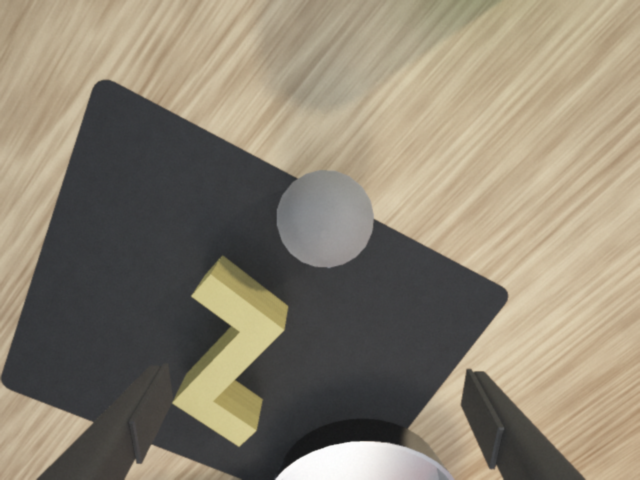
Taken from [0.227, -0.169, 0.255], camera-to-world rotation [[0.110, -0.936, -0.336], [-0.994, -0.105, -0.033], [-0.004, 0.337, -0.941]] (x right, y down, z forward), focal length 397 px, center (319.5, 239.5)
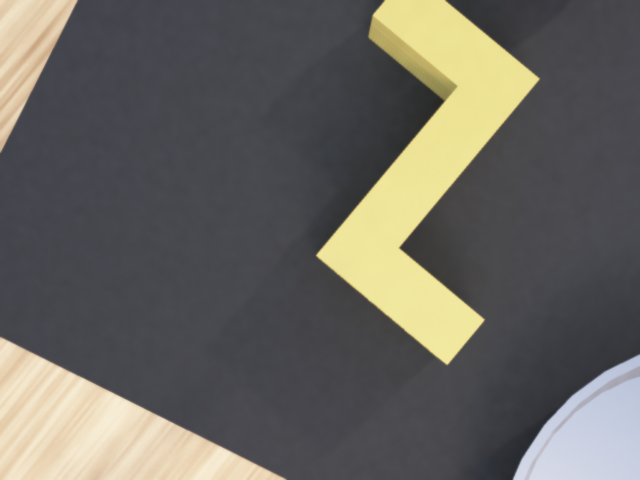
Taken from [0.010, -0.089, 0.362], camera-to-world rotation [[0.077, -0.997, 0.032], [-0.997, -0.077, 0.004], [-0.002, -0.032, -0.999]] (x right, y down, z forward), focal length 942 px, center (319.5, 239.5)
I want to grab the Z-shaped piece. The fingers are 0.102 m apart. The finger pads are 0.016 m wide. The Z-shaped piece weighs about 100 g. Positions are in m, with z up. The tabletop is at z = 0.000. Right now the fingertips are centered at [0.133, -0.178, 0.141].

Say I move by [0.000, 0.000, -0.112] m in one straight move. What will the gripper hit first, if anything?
Nothing

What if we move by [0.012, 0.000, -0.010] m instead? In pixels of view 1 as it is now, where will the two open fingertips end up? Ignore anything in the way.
[180, 336] and [461, 340]

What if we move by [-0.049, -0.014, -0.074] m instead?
[243, 367] and [423, 370]

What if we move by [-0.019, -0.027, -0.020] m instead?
[254, 393] and [500, 397]

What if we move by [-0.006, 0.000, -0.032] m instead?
[198, 342] and [434, 346]

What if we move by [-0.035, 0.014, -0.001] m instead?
[136, 450] and [404, 454]

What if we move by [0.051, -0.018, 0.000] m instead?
[228, 253] and [559, 259]

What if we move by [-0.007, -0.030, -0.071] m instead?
[276, 307] and [469, 310]

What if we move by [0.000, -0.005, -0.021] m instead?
[203, 348] and [458, 352]
